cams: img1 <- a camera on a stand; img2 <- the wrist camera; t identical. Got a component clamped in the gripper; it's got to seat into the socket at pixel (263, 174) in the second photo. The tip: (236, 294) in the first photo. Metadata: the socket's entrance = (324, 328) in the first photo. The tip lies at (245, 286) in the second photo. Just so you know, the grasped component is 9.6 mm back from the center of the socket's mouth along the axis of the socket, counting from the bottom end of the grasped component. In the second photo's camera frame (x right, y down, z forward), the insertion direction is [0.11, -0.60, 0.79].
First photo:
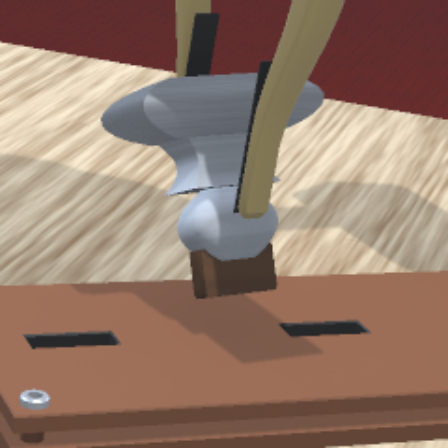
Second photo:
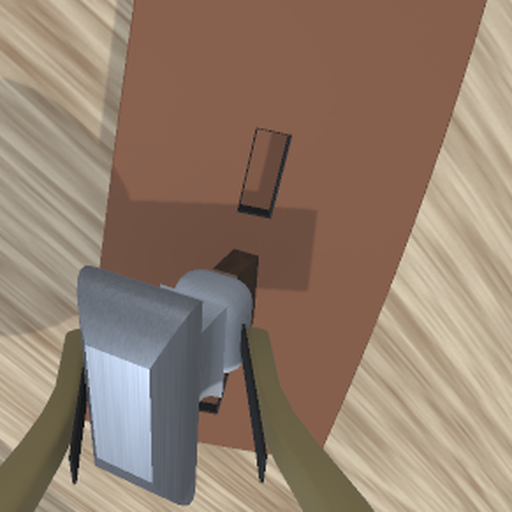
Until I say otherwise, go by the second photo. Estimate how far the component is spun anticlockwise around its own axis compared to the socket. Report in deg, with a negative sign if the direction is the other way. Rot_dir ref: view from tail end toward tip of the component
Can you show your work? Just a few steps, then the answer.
Across its tip, its midline runs from (234, 283) to (256, 290)
Matched to the socket, that would run from (234, 281) to (255, 291)
So it's rolled about 9° anticlockwise
So: 9

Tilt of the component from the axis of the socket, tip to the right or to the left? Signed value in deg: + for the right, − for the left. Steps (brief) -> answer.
Tip at (245, 286)
30 mm back along its center line: (176, 358)
If it were straight, that would be at (244, 371)
The difference has a component of 68.3 px to the left
At about 5.33 px/mm, that's 68.3 / 5.33 = 12.8 mm
Its tail end leans asin(12.8 / 30) = 25° that way, so its tip points to the right
So: 25

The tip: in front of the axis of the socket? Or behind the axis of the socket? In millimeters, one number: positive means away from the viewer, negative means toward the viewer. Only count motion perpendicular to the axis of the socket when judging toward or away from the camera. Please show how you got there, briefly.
The second photo: tip at (245, 286), socket at (263, 174)
The first photo: tip at (236, 294), socket at (324, 328)
Let g be the gap along the axis, d the offset away from the second photo's camera, and s the offset to the right in the second photo
s ≈ -5.0 mm
In the second photo it looks 24.4 mm out along the axis: 0.37 g + 0.93 d + 0.04 s = 24.4
In the first photo it looks 4.9 mm out along the axis: 0.93 g - 0.24 d - 0.28 s = 4.9
Solving: g = 9.6 mm, d = 22.6 mm
So: 22.6

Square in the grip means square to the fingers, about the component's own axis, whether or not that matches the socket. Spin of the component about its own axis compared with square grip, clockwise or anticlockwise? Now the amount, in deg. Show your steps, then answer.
Across its tip, its midline runs from (234, 283) to (256, 290)
Square in the fingers, that would run from (234, 283) to (256, 290)
So it's rolled about 0°
So: 0 deg
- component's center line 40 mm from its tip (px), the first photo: (214, 118)
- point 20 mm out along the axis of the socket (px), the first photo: (335, 247)
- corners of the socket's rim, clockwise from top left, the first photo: (279, 324), (357, 320), (369, 332), (291, 336)
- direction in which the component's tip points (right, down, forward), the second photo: [0.53, -0.53, 0.67]
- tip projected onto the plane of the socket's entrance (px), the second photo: (245, 265)
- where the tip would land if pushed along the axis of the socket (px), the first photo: (232, 333)
